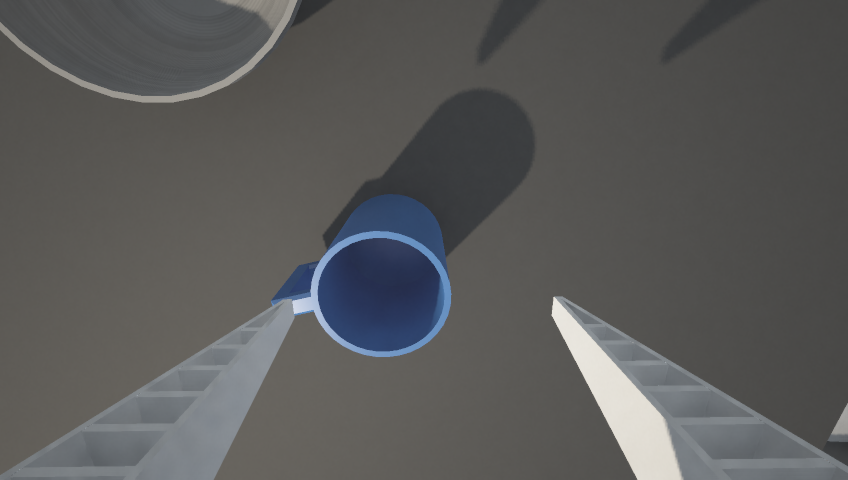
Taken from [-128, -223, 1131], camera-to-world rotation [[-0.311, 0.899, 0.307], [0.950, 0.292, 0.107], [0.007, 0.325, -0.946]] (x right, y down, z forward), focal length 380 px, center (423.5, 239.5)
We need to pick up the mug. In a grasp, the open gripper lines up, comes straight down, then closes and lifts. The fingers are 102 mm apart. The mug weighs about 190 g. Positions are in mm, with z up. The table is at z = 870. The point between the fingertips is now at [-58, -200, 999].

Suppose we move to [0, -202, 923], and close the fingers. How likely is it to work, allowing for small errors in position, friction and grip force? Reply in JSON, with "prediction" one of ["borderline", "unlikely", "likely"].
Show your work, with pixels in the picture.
Open fingertips: [308, 325] and [471, 324]
Their height above the table: 53 mm
Way in: clear.
The fingers overlap it by 32 mm from their tips.
They meet a corner or a slope.
That's too steep for friction to hold.
Answer: {"prediction": "unlikely"}

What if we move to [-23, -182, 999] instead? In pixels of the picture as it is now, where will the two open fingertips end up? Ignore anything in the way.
[316, 390] and [555, 388]

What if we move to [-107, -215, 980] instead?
[296, 172] and [553, 170]

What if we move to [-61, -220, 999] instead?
[243, 289] and [508, 286]

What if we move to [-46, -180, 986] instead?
[341, 330] and [573, 327]
